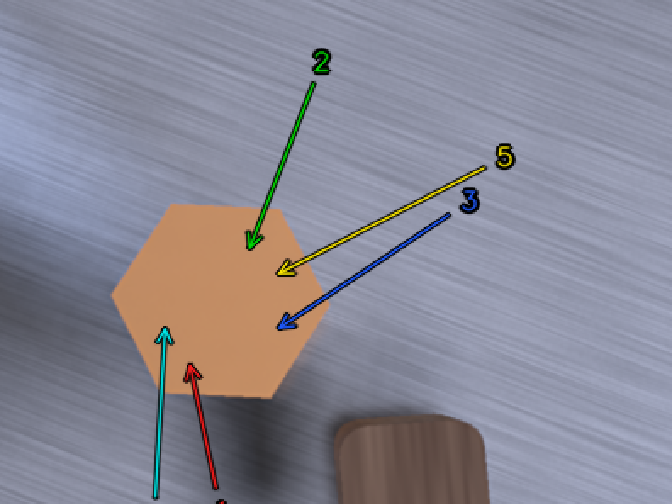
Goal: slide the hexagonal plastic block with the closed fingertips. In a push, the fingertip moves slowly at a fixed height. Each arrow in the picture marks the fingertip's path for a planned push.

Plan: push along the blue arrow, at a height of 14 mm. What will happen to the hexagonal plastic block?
It slides, and turns clockwise by about 20° (seen from above).
